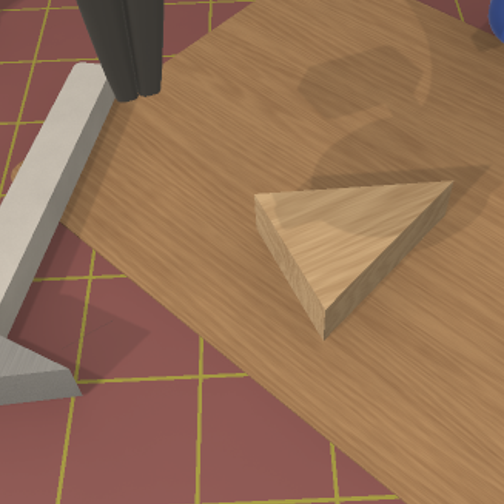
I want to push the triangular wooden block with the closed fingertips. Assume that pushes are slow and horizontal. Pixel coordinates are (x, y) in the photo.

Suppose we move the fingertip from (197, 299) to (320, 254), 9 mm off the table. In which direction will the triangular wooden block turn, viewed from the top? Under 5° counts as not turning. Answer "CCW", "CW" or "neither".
neither

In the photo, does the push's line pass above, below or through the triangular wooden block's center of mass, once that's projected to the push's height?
Through it

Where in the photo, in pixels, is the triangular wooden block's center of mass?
(344, 242)

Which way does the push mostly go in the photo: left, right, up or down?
right
